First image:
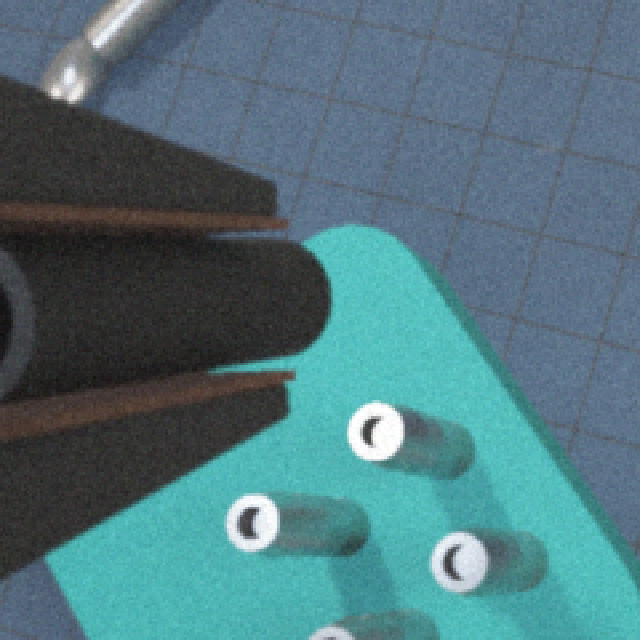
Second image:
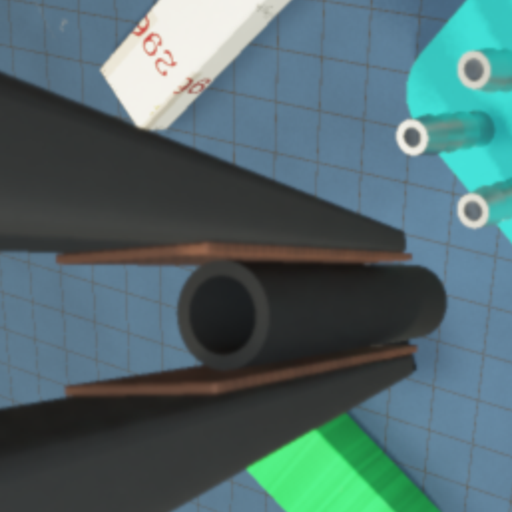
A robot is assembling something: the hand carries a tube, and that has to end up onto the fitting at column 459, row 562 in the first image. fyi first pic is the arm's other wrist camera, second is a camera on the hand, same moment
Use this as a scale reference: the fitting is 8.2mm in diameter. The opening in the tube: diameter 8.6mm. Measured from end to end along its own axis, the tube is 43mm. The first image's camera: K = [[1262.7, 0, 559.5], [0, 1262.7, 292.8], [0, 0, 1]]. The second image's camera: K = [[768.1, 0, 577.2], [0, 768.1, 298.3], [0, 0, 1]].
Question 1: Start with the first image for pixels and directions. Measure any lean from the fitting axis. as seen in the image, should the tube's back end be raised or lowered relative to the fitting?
it should be raised.
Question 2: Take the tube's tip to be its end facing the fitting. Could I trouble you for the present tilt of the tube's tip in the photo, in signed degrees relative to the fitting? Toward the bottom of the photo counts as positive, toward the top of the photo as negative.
-14°
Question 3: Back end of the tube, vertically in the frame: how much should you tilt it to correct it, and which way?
14°, up
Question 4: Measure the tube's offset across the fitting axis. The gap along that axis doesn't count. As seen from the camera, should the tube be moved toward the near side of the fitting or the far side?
near
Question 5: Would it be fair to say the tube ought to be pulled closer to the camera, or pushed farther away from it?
pulled
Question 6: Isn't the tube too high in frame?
Yes
